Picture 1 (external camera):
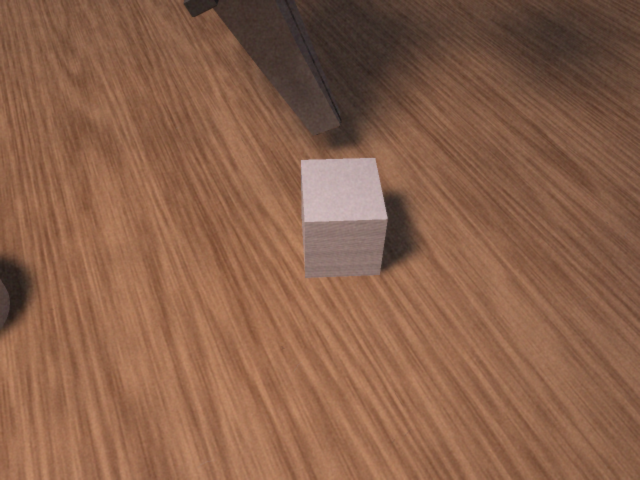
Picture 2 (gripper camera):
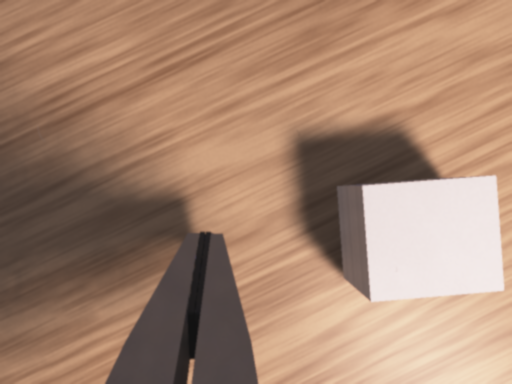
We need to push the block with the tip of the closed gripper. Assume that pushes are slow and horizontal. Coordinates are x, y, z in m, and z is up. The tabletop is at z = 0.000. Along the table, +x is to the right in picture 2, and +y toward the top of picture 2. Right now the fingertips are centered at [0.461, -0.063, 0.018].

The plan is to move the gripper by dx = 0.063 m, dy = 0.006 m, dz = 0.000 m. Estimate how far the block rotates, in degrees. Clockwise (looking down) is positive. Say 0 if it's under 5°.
0

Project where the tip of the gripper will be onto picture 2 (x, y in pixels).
[410, 232]

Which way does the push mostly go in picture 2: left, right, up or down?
right

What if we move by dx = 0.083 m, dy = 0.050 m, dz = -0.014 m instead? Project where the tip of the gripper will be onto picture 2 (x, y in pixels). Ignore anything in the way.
[453, 97]

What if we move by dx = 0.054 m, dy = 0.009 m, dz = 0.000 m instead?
[382, 222]
